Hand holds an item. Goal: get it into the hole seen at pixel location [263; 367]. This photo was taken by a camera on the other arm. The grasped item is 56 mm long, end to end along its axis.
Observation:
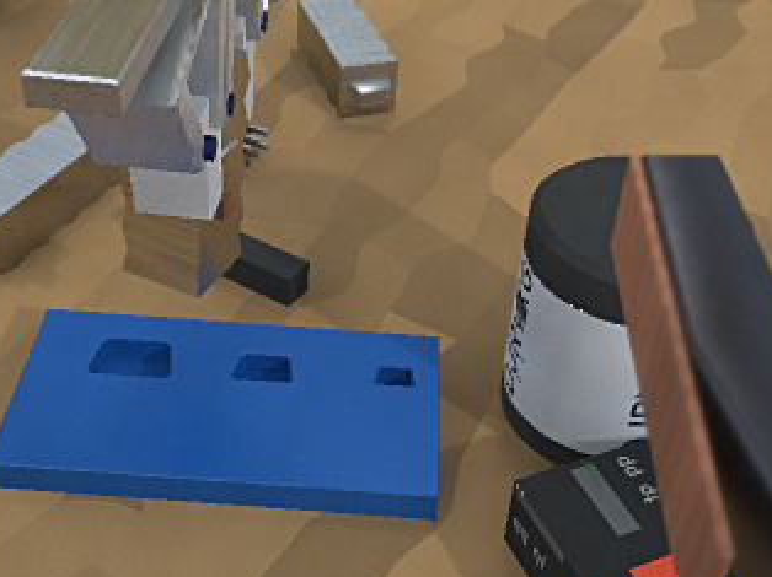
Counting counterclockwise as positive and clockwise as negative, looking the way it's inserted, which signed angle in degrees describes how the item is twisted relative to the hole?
-21.8°
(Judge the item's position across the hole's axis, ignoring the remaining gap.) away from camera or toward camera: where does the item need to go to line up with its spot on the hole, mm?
toward camera, 4.0 mm
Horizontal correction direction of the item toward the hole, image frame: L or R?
R
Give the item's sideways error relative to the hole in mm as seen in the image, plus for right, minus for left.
-17.6 mm
